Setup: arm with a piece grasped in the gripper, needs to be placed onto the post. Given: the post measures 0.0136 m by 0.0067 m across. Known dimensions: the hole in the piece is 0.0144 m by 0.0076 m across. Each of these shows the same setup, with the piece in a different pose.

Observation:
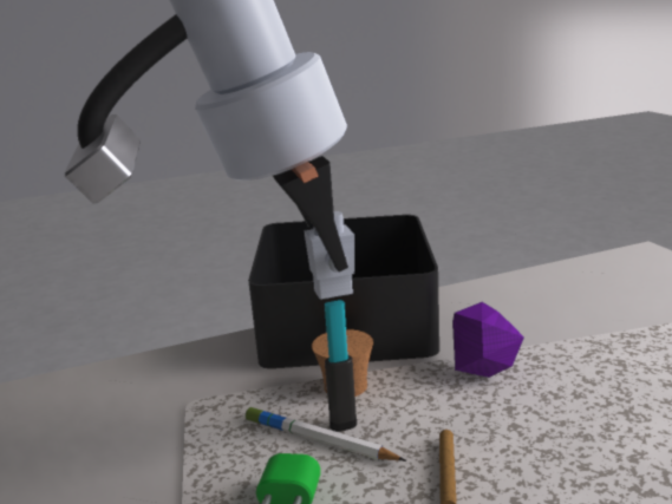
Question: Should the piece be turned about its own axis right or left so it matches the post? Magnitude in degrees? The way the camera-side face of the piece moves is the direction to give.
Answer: 0.0 degrees

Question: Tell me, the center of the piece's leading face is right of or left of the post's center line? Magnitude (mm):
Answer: 0.0 mm

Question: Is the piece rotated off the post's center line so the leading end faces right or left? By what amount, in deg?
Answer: 0.0 degrees

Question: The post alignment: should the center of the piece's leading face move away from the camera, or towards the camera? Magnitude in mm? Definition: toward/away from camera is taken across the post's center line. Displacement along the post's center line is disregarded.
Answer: 0.0 mm

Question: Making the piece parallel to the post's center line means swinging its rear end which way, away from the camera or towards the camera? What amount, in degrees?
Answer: 0.0 degrees

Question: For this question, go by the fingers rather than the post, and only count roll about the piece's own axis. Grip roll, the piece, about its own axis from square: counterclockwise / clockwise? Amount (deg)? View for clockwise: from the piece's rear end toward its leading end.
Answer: 0.0 degrees
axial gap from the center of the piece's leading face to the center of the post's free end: 8.5 mm

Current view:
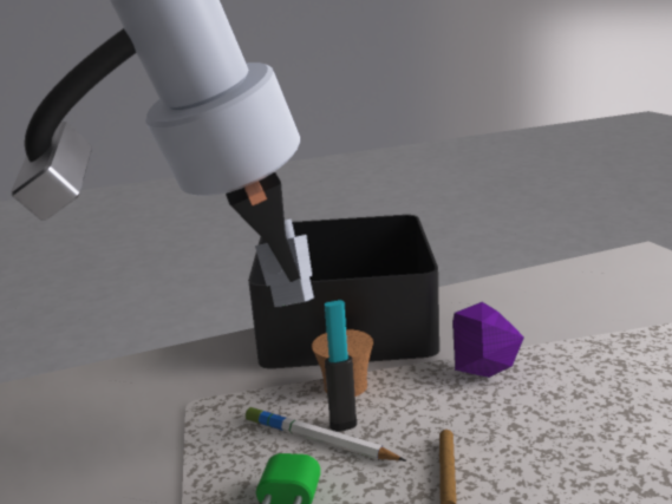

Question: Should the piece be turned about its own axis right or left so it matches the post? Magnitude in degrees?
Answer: right, 31.5 degrees

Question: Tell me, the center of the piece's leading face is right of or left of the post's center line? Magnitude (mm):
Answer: left, 26.9 mm

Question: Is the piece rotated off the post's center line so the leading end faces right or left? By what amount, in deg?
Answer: right, 7.3 degrees

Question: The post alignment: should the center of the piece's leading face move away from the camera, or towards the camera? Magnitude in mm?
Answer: away, 4.5 mm

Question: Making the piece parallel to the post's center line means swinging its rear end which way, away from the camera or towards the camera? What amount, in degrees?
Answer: towards, 18.9 degrees

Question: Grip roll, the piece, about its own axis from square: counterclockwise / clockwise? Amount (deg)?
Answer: clockwise, 30.4 degrees
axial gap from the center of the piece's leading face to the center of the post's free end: 5.4 mm

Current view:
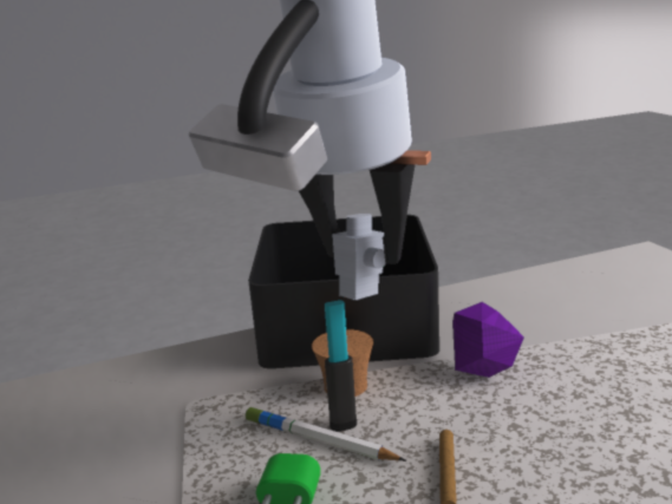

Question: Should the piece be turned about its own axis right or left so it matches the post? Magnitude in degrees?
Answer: left, 28.1 degrees

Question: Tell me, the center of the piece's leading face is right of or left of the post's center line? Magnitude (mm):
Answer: right, 17.4 mm

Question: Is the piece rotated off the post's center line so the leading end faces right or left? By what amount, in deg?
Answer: left, 3.7 degrees

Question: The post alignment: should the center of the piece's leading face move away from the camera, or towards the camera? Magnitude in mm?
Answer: towards, 4.1 mm

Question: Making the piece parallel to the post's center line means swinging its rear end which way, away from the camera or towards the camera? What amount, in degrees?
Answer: towards, 7.7 degrees

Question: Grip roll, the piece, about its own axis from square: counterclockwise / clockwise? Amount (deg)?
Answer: clockwise, 20.5 degrees
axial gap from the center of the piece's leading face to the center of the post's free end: 3.5 mm

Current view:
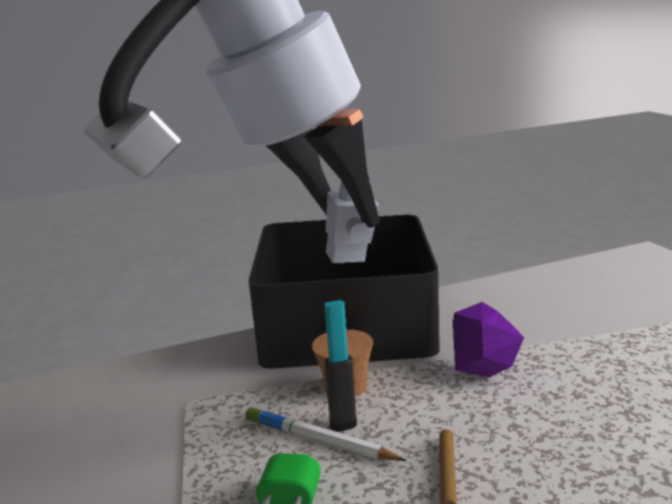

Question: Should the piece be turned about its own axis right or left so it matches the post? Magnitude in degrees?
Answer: left, 1.6 degrees

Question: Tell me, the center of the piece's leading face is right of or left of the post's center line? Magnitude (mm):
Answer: right, 9.7 mm

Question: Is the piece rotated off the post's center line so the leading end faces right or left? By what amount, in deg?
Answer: left, 10.5 degrees

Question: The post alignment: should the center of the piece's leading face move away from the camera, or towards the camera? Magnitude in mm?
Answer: towards, 3.1 mm

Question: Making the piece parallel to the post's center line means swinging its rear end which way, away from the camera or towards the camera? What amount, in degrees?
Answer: away, 7.9 degrees

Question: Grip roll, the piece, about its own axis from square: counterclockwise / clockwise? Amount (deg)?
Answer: clockwise, 18.3 degrees
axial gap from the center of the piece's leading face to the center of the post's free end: 32.7 mm
